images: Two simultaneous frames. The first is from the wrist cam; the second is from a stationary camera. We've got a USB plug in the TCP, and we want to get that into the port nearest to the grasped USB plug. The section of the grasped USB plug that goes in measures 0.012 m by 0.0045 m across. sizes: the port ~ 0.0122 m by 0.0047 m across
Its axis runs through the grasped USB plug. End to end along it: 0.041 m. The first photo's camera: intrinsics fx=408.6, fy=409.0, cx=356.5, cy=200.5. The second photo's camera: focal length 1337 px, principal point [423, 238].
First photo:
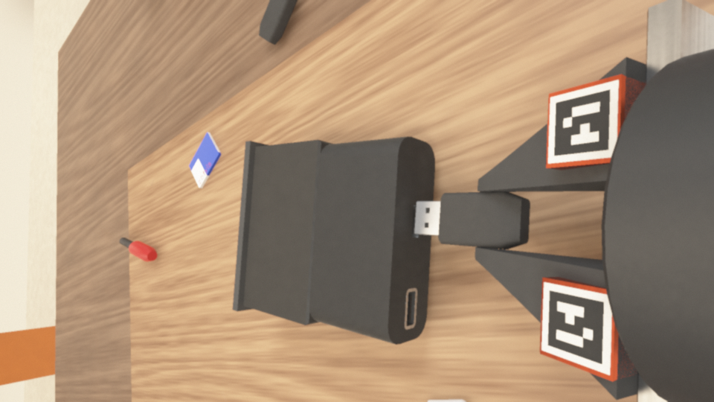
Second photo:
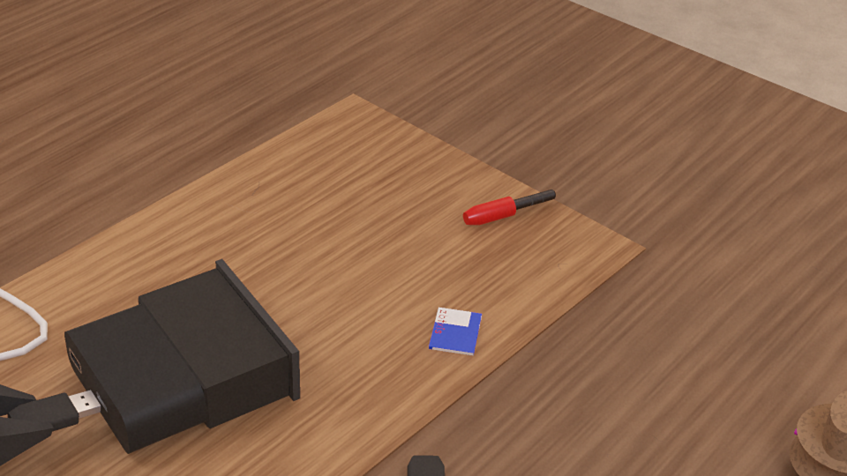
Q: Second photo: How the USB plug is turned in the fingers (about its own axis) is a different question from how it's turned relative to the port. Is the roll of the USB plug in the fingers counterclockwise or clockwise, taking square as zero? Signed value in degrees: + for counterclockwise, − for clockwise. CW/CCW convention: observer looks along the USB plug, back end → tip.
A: -4
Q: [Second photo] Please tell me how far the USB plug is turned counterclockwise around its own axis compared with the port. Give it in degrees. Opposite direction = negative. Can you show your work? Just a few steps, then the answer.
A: Across its tip, its midline runs from [90, 393] to [100, 409]
Matched to the port, that would run from [90, 393] to [101, 408]
So it's rolled about 2° clockwise
So: -2
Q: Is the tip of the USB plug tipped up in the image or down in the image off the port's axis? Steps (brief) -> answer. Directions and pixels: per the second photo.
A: Tip at [95, 400]
30 mm back along its center line: [35, 418]
If it were straight, that would be at [35, 424]
The difference has a component of 5.9 px up in the image
At about 2.13 px/mm, that's 5.9 / 2.13 = 2.8 mm
Its back end leans asin(2.8 / 30) = 5° that way, so its tip points down in the image
So: Down
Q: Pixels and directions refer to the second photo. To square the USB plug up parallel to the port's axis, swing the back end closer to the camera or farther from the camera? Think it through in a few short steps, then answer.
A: If it were straight, the USB plug would be seen about 78° from end-on
It's seen about 71° from end-on
Its back end leans 78 - 71 = 7° closer to the camera, so its tip points farther from the camera
So: Farther
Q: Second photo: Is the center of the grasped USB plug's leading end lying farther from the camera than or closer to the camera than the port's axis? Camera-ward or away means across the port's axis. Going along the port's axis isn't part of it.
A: Closer
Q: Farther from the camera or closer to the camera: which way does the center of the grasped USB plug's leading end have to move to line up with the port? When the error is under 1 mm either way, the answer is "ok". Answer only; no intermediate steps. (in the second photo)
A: Farther
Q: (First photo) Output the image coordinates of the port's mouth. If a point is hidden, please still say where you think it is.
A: [415, 221]
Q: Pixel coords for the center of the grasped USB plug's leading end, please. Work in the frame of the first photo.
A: [419, 218]
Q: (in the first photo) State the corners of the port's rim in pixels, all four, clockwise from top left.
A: [413, 205], [420, 206], [418, 237], [411, 237]
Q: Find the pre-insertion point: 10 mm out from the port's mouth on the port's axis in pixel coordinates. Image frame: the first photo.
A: [439, 222]
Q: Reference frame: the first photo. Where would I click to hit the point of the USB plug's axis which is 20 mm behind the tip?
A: [465, 219]
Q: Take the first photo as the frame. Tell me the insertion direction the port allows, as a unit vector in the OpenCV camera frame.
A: [-0.76, -0.02, 0.64]
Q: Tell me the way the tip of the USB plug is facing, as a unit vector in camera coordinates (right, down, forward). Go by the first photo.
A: [-0.66, 0.01, 0.75]
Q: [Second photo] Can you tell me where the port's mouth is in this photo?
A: [101, 401]
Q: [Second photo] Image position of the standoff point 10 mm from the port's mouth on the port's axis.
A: [82, 409]
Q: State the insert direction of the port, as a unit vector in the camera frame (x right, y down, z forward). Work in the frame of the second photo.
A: [0.83, -0.32, 0.45]
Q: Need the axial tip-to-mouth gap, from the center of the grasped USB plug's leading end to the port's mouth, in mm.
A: 3.2
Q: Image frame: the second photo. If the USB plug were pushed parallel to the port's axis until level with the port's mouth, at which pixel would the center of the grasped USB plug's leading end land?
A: [102, 398]
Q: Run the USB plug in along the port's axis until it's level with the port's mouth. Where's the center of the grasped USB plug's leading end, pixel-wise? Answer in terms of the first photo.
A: [411, 217]
